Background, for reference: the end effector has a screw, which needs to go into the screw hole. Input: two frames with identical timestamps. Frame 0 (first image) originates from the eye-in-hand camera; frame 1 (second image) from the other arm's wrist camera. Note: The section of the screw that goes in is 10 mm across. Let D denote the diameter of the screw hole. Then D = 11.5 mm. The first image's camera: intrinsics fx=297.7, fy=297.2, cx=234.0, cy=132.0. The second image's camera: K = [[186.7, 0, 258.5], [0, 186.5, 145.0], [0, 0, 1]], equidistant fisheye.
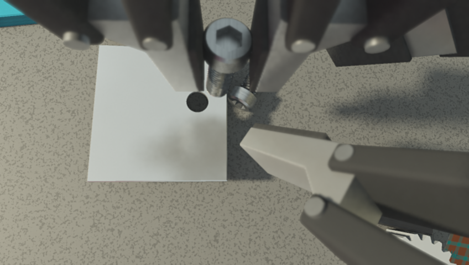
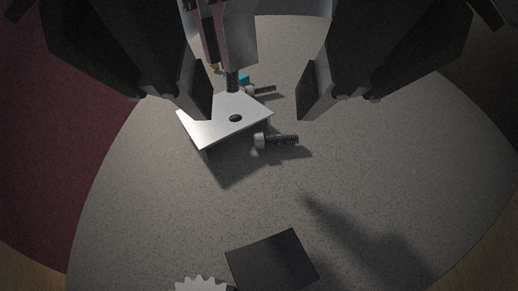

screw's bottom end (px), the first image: (217, 87)
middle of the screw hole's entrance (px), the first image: (197, 101)
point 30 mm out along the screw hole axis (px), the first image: (195, 79)
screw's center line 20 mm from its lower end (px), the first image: (222, 64)
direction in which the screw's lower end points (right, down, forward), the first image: [-0.15, 0.25, 0.96]
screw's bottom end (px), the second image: (232, 90)
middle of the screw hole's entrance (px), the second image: (235, 118)
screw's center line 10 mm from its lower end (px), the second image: (231, 77)
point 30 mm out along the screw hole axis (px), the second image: (231, 86)
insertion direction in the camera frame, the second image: [0.04, 0.70, 0.71]
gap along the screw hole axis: 32 mm
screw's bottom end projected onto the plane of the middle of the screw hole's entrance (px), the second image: (237, 125)
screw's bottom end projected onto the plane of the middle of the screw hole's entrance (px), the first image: (215, 108)
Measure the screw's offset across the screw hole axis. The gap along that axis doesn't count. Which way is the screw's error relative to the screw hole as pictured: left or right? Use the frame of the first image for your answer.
Right
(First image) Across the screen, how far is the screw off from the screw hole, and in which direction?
9 mm to the right
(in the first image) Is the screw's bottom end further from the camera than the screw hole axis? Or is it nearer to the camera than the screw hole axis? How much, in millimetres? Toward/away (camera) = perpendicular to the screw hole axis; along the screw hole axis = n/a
4 mm nearer
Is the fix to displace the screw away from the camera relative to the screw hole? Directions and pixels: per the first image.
Yes
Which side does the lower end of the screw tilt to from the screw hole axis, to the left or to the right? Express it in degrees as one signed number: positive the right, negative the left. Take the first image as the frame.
-3.3
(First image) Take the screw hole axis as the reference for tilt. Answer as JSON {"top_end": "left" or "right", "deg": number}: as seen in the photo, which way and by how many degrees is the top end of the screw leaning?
{"top_end": "right", "deg": 3.3}
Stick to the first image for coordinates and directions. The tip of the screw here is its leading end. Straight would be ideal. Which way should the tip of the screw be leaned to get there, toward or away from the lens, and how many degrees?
Away from the lens, 2.7°
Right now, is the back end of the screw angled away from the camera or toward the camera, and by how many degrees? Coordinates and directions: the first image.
Away from the camera, 2.7 degrees
